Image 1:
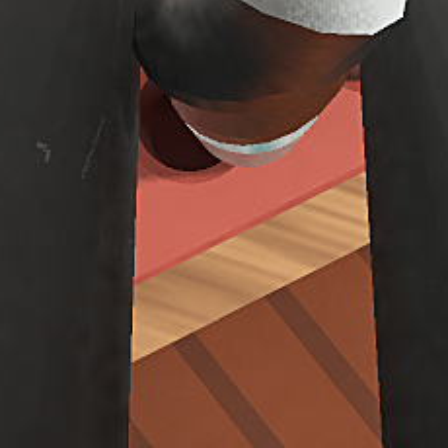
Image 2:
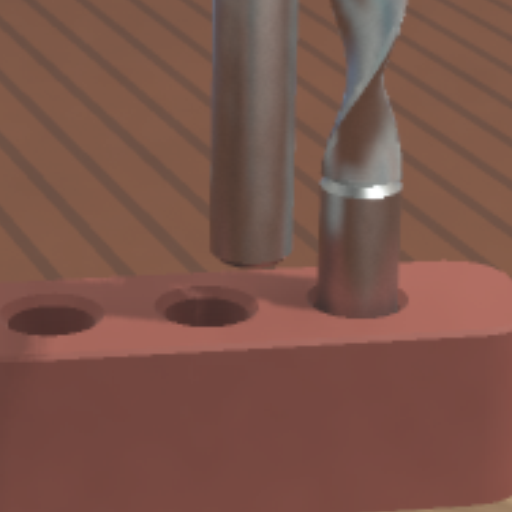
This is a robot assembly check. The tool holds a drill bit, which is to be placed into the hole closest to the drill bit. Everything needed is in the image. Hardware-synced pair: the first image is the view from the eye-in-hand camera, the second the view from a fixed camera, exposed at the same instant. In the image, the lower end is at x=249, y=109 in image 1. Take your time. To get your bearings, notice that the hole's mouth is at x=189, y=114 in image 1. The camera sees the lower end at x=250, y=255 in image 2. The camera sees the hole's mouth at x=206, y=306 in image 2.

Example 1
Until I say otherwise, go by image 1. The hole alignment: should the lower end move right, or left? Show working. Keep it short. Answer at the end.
Lower end at x=249, y=109, hole at x=189, y=114
Gap along the axis ≈ 7.6 mm
Pushed straight in, it lands at x=249, y=115
Its miss has a component of 59.3 px right
Scale that way ≈ 10.37 px/mm
Offset = 59.3 / 10.37 = 5.7 mm
Answer: Left
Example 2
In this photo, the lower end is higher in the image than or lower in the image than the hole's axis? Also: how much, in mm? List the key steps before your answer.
Lower end at x=249, y=109, hole at x=189, y=114
Gap along the axis ≈ 7.6 mm
Pushed straight in, it lands at x=249, y=115
Its miss has a component of 1.5 px down in the image
Scale that way ≈ 10.4 px/mm
Offset = 1.5 / 10.4 = 0.1 mm
Answer: 0.1 mm lower
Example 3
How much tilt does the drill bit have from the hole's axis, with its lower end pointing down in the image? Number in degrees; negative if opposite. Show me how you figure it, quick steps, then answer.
Lower end at x=249, y=109
50 mm back along its center line: x=249, y=44
If it were straight, that would be at x=250, y=36
The difference has a component of 8.2 px down in the image
At about 18.77 px/mm, that's 8.2 / 18.77 = 0.4 mm
Its tail end leans asin(0.4 / 50) = 0° that way
Answer: 0
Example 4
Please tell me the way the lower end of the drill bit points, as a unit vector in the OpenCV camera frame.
[0.01, 0.17, 0.99]
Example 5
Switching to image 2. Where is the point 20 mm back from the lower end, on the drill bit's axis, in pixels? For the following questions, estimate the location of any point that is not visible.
x=253, y=104
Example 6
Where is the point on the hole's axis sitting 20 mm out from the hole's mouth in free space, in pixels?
x=209, y=156
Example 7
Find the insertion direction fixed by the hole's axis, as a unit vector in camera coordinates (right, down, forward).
[-0.03, 0.98, 0.22]
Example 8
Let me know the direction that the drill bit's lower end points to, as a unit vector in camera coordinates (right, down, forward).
[-0.03, 0.97, 0.23]
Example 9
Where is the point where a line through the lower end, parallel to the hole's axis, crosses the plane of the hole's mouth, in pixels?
x=249, y=312
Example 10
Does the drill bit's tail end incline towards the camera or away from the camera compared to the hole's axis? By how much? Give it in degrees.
0°
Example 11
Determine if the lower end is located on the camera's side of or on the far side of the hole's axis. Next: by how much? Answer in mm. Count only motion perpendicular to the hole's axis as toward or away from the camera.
1.8 mm to the camera's side
